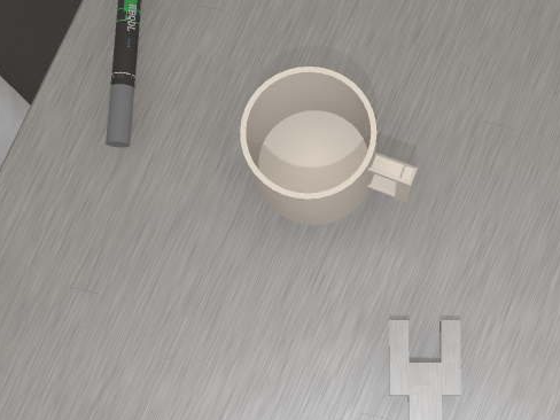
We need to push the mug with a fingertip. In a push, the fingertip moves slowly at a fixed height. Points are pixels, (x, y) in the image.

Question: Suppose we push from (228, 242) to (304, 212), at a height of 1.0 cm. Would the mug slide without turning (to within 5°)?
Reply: No

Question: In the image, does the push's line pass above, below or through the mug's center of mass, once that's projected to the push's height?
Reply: Below it

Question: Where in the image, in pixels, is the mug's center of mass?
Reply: (320, 155)

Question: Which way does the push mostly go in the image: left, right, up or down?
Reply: right
